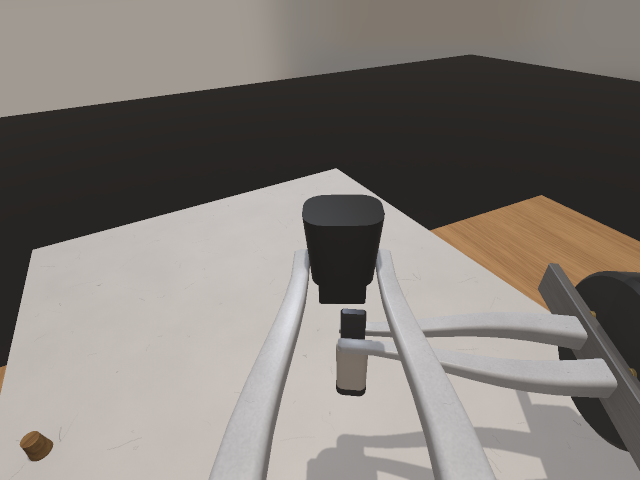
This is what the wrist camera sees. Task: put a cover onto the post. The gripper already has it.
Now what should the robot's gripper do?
Swing the cover's tail end 2.8 degrees towards the camera, pivoting on its leading end. Turn it 4.7 degrees clockwise, as seen from its tail end. Move the cover 6 mm right and 7 mm away from the camera. Then slide it straight on.
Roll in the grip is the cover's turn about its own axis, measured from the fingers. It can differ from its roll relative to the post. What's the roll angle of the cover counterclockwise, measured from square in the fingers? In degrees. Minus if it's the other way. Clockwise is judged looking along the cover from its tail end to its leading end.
0.0
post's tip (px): (353, 311)
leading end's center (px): (341, 294)
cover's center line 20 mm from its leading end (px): (342, 258)
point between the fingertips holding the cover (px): (342, 251)
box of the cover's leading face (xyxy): [319, 285, 365, 304]
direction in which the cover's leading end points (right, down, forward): [0.03, 0.84, 0.54]
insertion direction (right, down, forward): [0.03, 0.81, 0.58]
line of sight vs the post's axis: 43.3 degrees
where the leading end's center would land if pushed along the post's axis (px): (341, 321)
